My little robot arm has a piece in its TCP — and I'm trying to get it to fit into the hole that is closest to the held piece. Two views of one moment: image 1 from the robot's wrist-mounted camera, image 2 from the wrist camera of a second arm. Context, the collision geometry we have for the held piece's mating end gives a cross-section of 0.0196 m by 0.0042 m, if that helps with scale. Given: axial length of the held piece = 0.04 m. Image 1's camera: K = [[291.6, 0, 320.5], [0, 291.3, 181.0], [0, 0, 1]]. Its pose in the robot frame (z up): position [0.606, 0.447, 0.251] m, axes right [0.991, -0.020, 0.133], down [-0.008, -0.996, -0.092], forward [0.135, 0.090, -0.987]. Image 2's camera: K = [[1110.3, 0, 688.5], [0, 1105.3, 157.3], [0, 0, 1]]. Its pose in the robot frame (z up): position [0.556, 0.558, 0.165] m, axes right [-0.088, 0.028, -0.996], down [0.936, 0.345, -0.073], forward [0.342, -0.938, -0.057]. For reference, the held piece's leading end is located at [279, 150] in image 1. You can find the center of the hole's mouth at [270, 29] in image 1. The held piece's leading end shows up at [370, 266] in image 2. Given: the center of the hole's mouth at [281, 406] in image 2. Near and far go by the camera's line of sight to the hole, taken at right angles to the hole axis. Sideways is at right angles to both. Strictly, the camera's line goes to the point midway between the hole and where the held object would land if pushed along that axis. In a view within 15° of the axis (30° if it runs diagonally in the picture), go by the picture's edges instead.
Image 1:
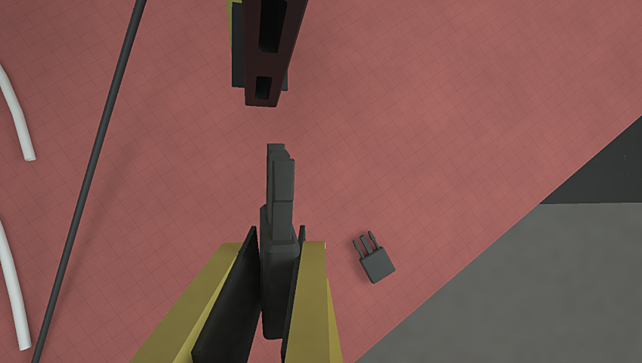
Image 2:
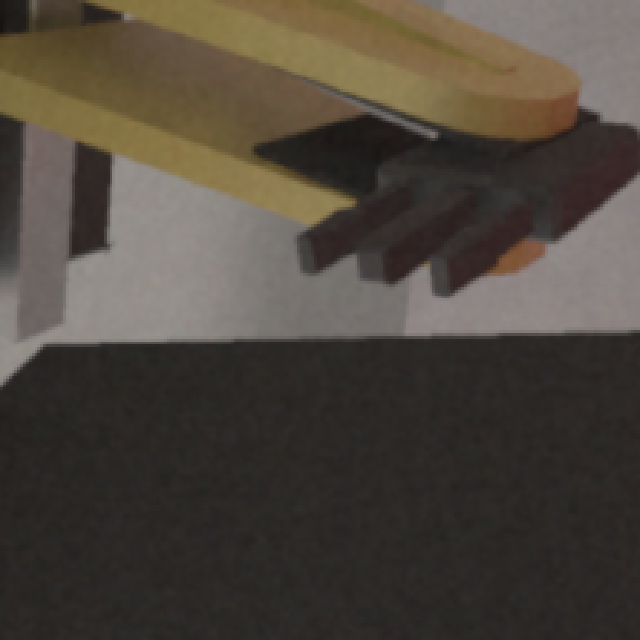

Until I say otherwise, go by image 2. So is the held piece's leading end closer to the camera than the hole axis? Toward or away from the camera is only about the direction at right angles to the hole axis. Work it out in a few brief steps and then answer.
Image 2: leading end at [370, 266], hole at [281, 406]
Image 1: leading end at [279, 150], hole at [270, 29]
Let g be the gap along the axis, d the offset away from image 2's camera, and s the offset to the right in image 2
s ≈ 0.3 mm
In image 2 it looks 15.2 mm out along the axis: 0.61 g - 0.79 d = 15.2
In image 1 it looks 1.6 mm across the axis (right is positive): 0.87 d + 0.5 s = 1.6
Solving: g = 27.1 mm, d = 1.7 mm
=> no

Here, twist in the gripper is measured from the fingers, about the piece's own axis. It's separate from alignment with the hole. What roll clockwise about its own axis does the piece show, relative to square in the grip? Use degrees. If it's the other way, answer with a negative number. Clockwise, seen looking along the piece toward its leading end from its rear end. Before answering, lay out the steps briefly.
Across its leading end, its midline runs from [368, 247] to [373, 285]
Square in the fingers, that would run from [372, 248] to [368, 284]
So it's rolled about 14° clockwise
=> 14

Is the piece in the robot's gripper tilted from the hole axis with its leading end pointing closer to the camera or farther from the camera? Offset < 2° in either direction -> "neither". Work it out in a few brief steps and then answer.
Leading end at [370, 266]
30 mm back along its center line: [524, 165]
If it were straight, that would be at [435, 160]
The difference has a component of 46.7 px closer to the camera
At about 7.59 px/mm, that's 46.7 / 7.59 = 6.2 mm
Its rear end leans asin(6.2 / 30) = 12° that way, so its leading end points farther from the camera
=> farther

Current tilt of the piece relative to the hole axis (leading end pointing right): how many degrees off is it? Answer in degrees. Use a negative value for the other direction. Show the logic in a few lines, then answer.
Leading end at [370, 266]
30 mm back along its center line: [524, 165]
If it were straight, that would be at [435, 160]
The difference has a component of 77.3 px right
At about 8.3 px/mm, that's 77.3 / 8.3 = 9.3 mm
Its rear end leans asin(9.3 / 30) = 18° that way, so its leading end points left
=> -18

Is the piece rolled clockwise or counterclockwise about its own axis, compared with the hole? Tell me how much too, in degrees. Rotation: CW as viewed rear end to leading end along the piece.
0°
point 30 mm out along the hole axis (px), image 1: [271, 164]
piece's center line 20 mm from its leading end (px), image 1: [277, 234]
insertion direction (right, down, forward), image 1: [-0.02, -1.00, 0.07]
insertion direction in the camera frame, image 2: [0.00, 0.34, -0.94]
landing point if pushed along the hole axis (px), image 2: [274, 425]
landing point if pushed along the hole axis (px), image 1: [278, 28]
